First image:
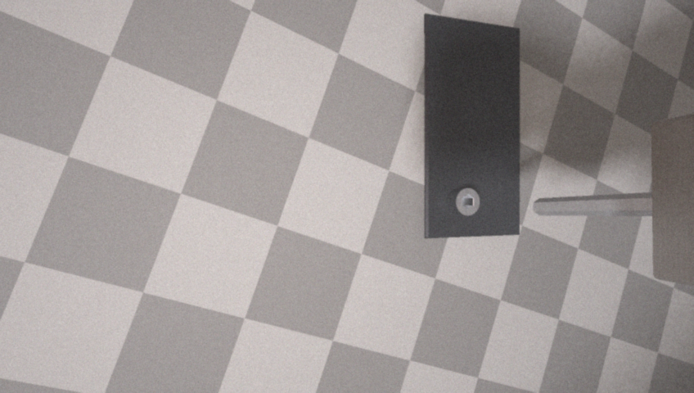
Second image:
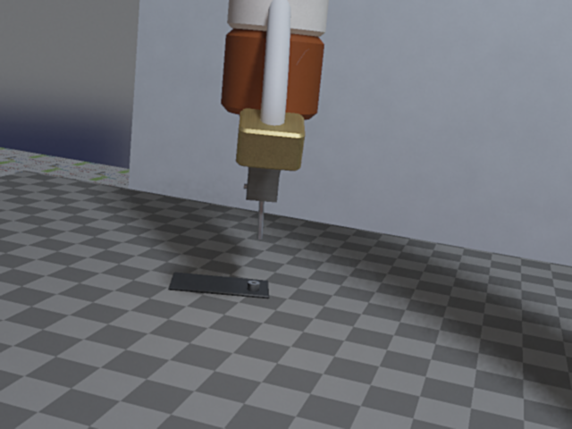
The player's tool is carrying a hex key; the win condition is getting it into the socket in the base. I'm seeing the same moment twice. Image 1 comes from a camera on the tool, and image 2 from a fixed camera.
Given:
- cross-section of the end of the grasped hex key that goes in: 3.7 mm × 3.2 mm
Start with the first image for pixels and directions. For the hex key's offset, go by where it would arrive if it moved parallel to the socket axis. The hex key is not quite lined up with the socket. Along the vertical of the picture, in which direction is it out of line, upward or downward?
Downward
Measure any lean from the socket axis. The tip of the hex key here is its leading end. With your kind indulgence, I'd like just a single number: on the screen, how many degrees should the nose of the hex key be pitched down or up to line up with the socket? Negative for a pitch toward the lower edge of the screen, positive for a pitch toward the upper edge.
+3°
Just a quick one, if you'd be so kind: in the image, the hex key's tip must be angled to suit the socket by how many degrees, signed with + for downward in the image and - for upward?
-3°
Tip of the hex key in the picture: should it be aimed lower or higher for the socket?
higher
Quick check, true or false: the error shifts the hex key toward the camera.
True
